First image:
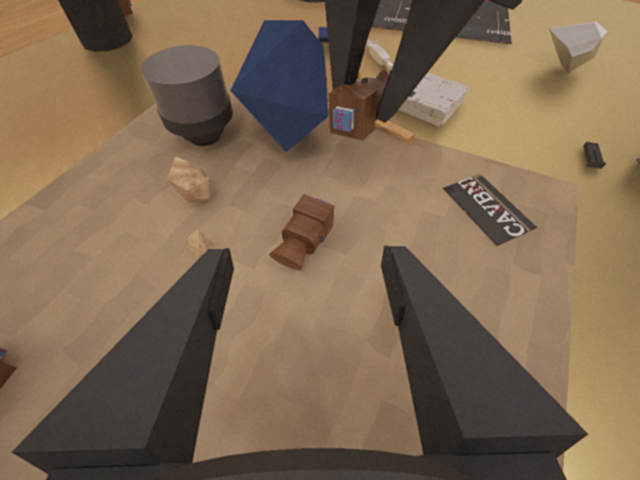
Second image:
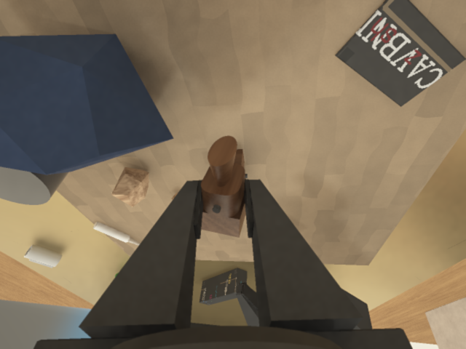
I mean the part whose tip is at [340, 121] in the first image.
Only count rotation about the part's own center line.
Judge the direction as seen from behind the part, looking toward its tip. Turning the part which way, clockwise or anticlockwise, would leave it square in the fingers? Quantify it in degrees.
anticlockwise, 16 deg

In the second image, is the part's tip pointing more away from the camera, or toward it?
away

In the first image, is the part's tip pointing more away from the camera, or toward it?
toward

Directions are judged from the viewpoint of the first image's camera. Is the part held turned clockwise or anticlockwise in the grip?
anticlockwise
